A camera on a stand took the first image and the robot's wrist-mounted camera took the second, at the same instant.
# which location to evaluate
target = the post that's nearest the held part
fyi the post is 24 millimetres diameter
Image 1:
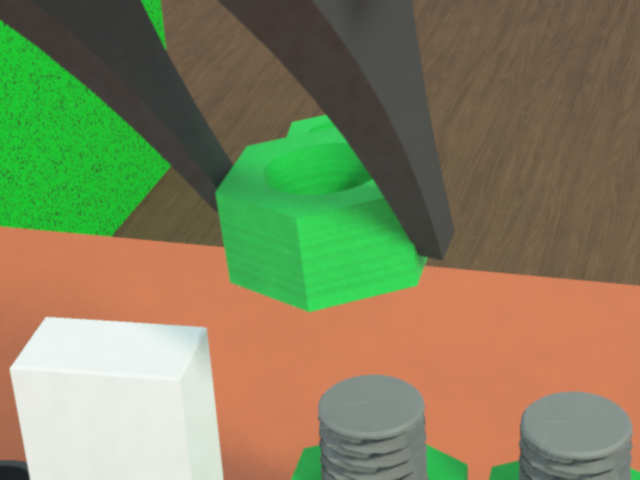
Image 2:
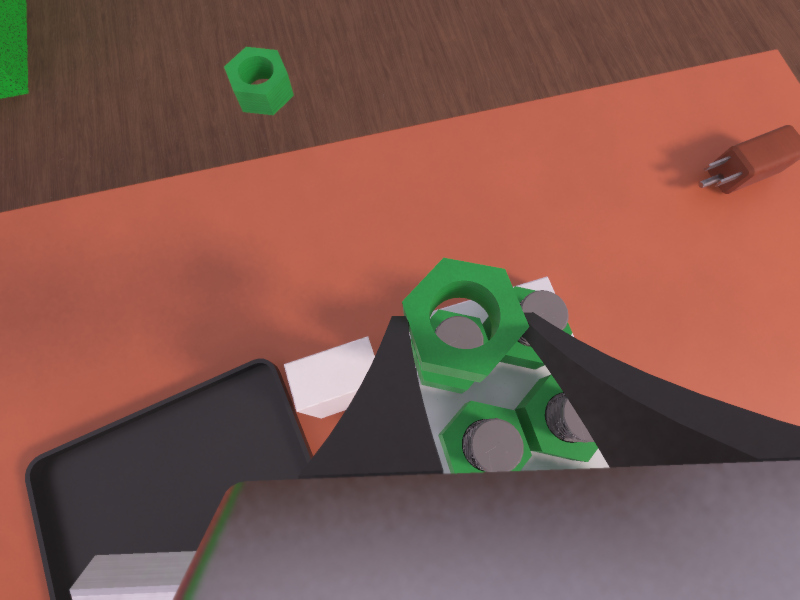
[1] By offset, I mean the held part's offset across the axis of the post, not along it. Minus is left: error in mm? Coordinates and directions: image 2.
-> -4.9 mm
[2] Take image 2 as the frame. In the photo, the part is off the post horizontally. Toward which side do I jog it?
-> The right side
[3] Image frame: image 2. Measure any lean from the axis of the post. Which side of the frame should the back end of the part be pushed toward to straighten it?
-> Right
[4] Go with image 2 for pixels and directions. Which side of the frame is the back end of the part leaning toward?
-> Left
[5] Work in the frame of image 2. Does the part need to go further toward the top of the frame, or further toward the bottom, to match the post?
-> Further toward the top
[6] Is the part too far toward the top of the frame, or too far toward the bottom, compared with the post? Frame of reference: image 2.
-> Too far toward the bottom
